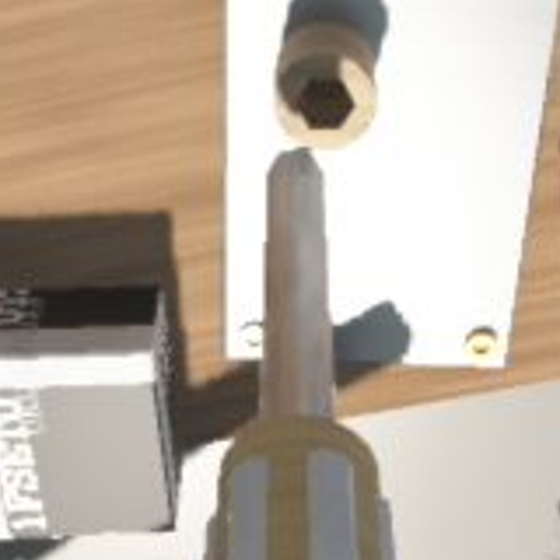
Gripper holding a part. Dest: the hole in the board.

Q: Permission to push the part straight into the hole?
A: No. Turn the part 2.7 deg clockwise, as seen from its tail end. Move the part 0.005 m to the right and 0.006 m nearer to the camera. Then guide it straight in.
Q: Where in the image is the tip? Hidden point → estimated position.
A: (295, 170)
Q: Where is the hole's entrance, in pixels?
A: (325, 104)
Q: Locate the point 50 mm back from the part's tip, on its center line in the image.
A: (297, 356)
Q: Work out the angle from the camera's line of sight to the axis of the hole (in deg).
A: 24.4 deg
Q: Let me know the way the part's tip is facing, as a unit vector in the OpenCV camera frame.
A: [-0.02, -0.63, 0.77]
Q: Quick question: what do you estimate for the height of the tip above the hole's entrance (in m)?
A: 0.010 m
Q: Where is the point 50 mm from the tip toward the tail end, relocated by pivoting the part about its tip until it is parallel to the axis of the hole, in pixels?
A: (292, 361)
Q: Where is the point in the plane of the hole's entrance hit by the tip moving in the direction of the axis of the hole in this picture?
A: (295, 139)
